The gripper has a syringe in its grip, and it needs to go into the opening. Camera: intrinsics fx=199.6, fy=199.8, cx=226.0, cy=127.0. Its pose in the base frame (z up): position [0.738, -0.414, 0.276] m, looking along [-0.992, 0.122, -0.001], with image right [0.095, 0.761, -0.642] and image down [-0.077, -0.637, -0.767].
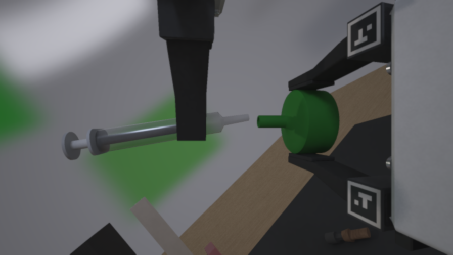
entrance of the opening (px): (258, 121)
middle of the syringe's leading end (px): (248, 117)
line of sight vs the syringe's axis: 72°
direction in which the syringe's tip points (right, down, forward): [0.97, -0.16, 0.20]
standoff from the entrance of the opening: 7.4 mm
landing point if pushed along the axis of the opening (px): (258, 117)
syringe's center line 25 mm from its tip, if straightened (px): (212, 117)

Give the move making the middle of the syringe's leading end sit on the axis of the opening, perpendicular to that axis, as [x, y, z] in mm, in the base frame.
[-1.0, -1.9, -2.3]

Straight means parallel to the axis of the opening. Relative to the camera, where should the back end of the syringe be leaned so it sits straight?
Away from the camera

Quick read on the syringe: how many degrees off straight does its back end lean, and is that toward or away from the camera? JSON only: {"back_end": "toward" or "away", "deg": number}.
{"back_end": "toward", "deg": 7}

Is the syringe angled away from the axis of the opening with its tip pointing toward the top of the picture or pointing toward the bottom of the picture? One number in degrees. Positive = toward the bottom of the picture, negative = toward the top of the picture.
-9

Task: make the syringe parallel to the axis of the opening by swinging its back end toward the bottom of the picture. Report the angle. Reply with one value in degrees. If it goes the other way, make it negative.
-9

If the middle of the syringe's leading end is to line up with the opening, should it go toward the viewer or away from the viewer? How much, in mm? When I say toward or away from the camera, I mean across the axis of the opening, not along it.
Unclear from this view: probably between 3.0 mm toward and 9.0 mm away. A closer look or another angle would help.

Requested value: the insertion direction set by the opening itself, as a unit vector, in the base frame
[0.00, 0.77, -0.64]

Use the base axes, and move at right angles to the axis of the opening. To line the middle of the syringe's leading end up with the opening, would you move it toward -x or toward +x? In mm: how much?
Hard to tell from this view: somewhere between 4.0 mm -x and 7.0 mm +x. A closer look or another angle would help.
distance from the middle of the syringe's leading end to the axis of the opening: 3.1 mm
